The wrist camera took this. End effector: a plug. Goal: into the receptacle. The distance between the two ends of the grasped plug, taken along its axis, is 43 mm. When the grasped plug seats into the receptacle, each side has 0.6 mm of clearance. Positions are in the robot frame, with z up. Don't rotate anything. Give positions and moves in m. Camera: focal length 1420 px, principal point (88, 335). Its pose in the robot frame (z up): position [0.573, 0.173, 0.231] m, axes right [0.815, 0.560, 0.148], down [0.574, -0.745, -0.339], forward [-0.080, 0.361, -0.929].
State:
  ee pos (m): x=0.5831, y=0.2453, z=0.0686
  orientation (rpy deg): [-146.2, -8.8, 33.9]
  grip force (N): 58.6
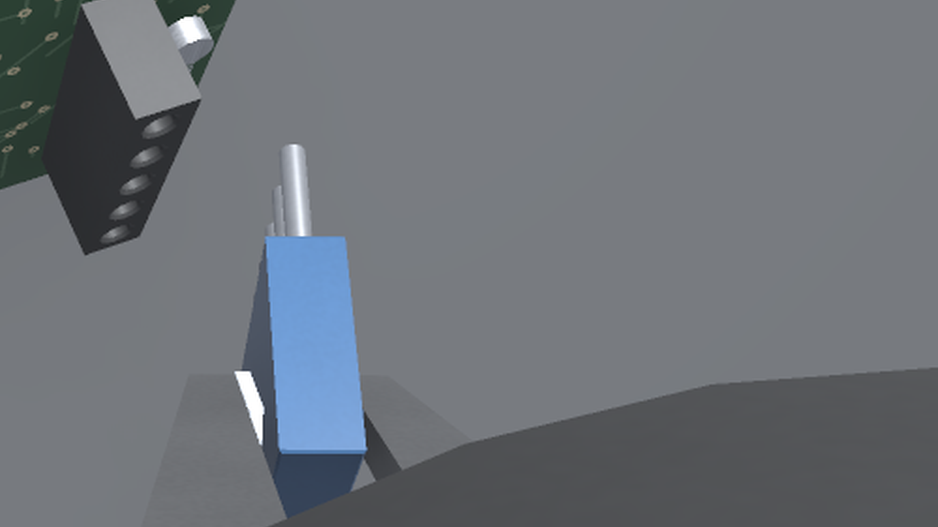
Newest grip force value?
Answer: 58.6 N

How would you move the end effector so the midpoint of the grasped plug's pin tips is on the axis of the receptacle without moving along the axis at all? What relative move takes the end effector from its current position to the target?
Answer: x=-0.0077, y=-0.0122, z=-0.0013
